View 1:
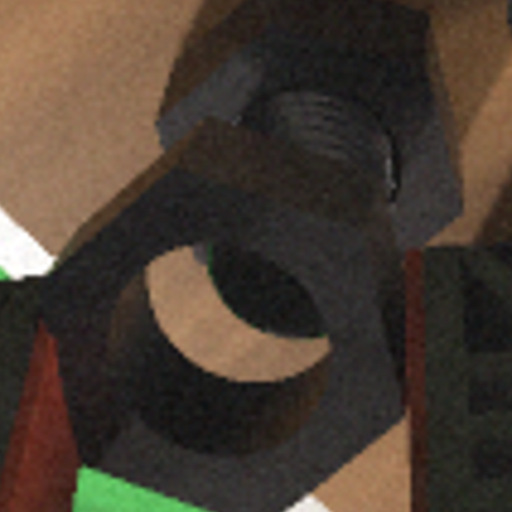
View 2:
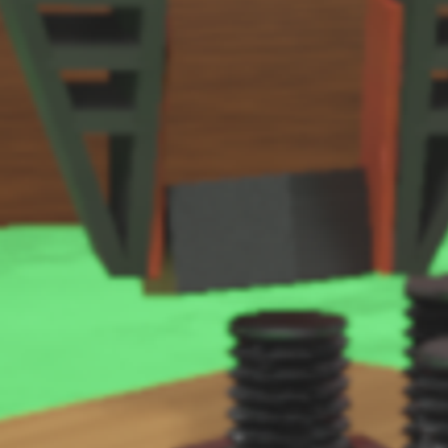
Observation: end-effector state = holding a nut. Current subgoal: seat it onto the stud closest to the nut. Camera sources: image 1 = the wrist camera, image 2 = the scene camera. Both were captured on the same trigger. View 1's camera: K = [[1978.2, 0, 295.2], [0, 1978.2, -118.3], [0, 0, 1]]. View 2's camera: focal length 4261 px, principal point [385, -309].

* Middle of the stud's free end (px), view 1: [297, 263]
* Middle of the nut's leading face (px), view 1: [249, 284]
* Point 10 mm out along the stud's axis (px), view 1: [285, 352]
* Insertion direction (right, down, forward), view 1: [0.07, -0.34, 0.94]
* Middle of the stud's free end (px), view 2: [288, 318]
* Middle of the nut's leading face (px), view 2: [258, 288]
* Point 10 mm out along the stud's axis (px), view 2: [288, 210]
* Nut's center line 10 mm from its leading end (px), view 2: [248, 180]
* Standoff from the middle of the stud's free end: 2.8 mm
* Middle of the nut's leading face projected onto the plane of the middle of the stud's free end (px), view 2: [258, 318]
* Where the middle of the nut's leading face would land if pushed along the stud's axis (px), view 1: [253, 260]
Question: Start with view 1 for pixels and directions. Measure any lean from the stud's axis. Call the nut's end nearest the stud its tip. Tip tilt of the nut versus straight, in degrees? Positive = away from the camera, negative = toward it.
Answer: +9°
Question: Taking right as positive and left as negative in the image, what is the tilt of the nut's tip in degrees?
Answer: 6°
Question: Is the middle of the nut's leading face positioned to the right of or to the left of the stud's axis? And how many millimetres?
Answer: 2.8 mm left
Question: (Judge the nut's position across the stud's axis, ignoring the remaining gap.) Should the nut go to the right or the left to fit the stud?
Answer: It should go to the right.
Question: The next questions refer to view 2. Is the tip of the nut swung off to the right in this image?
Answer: Yes.
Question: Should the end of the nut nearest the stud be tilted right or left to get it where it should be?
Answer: left
